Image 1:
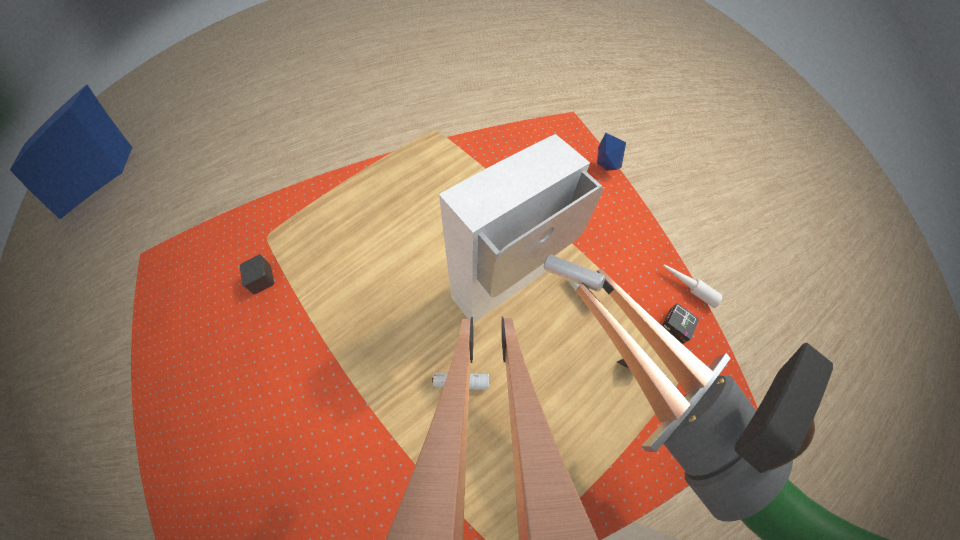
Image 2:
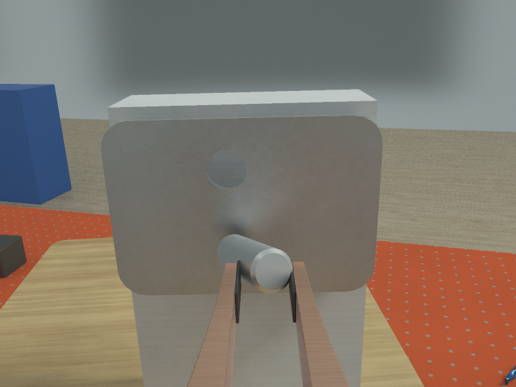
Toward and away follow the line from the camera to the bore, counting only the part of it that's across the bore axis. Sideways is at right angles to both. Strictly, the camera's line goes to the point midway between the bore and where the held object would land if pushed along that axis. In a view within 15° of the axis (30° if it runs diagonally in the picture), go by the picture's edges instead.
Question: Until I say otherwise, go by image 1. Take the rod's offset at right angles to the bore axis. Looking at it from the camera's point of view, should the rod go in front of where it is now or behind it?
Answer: front

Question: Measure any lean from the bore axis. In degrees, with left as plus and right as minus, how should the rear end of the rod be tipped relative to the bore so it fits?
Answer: +25°

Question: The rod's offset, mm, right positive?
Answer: -12.1 mm

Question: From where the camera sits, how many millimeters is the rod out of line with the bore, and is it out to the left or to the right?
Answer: 12.1 mm, to the left

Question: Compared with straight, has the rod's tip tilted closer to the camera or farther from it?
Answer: Farther from the camera.

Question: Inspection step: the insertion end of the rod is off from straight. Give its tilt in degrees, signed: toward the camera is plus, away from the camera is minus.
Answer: -7°

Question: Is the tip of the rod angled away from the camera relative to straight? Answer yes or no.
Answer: yes
